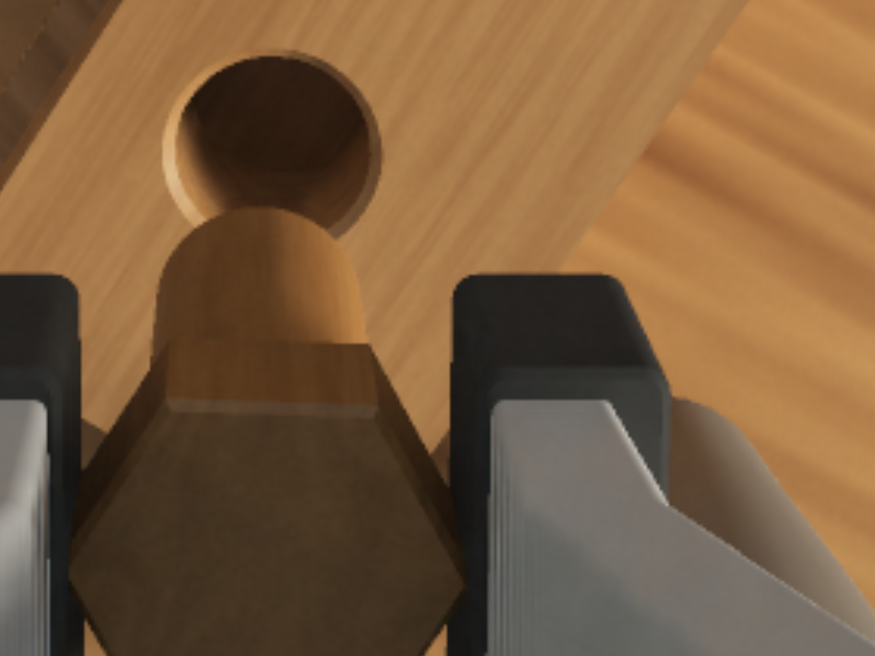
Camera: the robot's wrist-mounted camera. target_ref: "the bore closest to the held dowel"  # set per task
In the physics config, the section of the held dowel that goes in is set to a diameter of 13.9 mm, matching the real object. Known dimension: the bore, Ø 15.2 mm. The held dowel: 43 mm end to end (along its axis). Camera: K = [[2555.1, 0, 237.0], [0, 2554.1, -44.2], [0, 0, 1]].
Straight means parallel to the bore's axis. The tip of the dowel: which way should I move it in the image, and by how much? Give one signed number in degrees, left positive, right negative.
-3°
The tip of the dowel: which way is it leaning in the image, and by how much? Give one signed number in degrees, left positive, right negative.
3°
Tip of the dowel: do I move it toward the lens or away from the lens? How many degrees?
Toward the lens, 3°
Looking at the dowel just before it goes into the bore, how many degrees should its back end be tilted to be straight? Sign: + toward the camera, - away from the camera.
-3°
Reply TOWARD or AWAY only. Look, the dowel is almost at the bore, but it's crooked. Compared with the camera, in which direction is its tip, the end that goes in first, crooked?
AWAY
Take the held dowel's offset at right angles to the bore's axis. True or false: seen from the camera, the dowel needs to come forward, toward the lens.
True
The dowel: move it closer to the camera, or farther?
Closer
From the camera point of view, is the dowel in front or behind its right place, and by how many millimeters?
Behind, 3 mm
